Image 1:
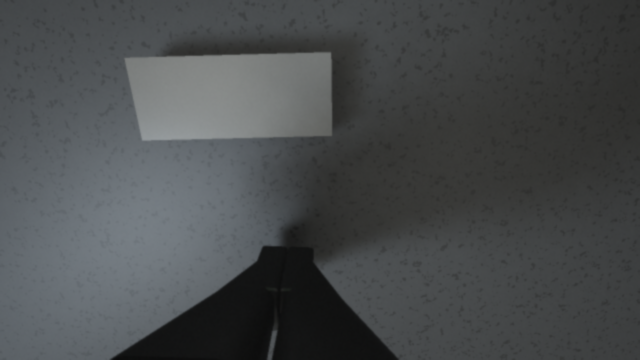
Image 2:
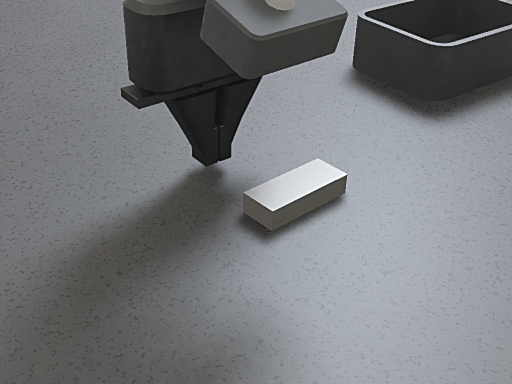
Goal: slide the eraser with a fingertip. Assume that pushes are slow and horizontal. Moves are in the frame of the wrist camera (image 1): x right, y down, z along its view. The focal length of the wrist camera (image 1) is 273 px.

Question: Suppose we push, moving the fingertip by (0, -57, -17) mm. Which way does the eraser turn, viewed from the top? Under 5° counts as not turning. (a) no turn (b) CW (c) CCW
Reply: c
